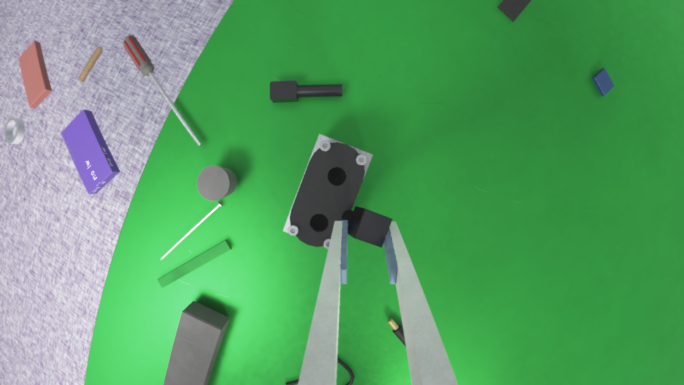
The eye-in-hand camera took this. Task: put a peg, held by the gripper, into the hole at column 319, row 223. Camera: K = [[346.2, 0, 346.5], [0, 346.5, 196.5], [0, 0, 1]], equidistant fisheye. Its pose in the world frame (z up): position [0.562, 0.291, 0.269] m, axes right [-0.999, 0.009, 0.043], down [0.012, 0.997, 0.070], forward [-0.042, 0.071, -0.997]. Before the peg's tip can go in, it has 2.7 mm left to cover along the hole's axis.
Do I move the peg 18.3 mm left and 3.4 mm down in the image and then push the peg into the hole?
No. Tilt the peg's rear end 8.5 deg left and 2.3 deg down in the image, pivoting on its leading end. Then make that move, and slide it straight in.
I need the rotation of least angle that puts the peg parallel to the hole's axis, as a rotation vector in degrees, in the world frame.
[-2, 9, 0]
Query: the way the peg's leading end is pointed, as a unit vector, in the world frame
[0.15, 0.04, -0.99]
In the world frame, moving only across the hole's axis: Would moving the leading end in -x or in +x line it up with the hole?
+x
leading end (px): (349,217)
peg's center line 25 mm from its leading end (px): (358,221)
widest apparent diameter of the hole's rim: 19 px
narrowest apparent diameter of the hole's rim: 18 px
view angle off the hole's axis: 8.6 deg
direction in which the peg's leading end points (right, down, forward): [-0.19, -0.03, 0.98]
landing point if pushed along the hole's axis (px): (349,217)
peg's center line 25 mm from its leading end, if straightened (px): (351,224)
